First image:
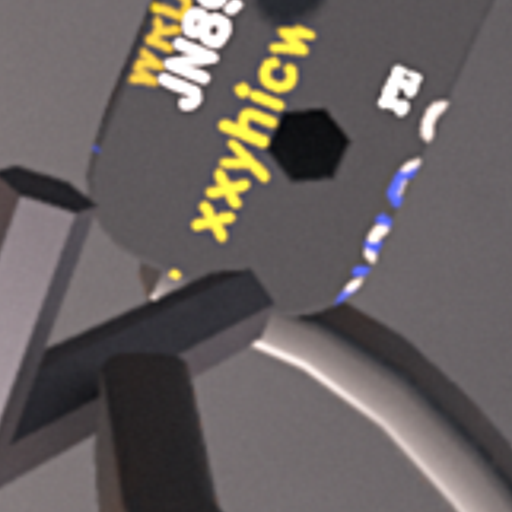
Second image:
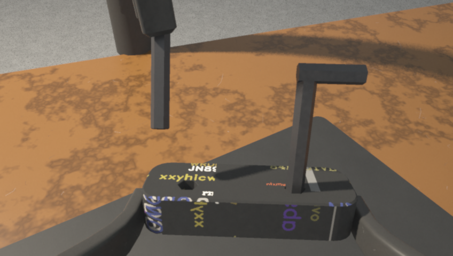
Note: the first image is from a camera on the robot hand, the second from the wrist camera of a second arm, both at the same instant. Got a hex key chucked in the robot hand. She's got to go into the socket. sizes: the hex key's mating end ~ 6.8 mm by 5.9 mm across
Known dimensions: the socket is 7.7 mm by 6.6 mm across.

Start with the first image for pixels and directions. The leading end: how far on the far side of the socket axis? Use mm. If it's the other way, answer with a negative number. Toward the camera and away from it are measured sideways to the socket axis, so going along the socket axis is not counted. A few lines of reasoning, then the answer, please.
The first image: leading end at (238, 304), socket at (308, 144)
The second image: leading end at (160, 129), socket at (188, 184)
Let g be the gap along the axis, d the offset away from the first image's camera, and s the offset to the right in the first image
s ≈ -6.1 mm
In the first image it looks 13.2 mm out along the axis: 0.25 g + 0.97 d + 0.06 s = 13.2
In the second image it looks 20.5 mm out along the axis: 0.85 g - 0.13 d - 0.51 s = 20.5
Solving: g = 21.7 mm, d = 8.4 mm
Final answer: 8.4
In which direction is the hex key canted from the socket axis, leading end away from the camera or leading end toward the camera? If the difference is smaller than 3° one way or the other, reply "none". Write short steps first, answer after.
Leading end at (238, 304)
30 mm back along its center line: (94, 378)
If it were straight, that would be at (231, 444)
The difference has a component of 50.2 px toward the camera
At about 13.37 px/mm, that's 50.2 / 13.37 = 3.8 mm
Its tail end leans asin(3.8 / 30) = 7° that way, so its leading end points away from the camera
Final answer: away
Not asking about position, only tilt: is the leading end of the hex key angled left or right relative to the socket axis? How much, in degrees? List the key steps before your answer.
Leading end at (238, 304)
30 mm back along its center line: (94, 378)
If it were straight, that would be at (231, 444)
The difference has a component of 138.1 px left
At about 14.19 px/mm, that's 138.1 / 14.19 = 9.7 mm
Its tail end leans asin(9.7 / 30) = 19° that way, so its leading end points right
Final answer: right, 19°
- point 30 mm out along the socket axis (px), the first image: (314, 240)
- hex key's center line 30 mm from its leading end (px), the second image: (160, 46)
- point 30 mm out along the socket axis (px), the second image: (186, 110)
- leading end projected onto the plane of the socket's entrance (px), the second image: (163, 180)
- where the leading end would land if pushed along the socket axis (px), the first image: (242, 228)
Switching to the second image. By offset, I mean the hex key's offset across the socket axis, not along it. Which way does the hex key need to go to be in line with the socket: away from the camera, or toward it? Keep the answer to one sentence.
It needs to go toward the camera.
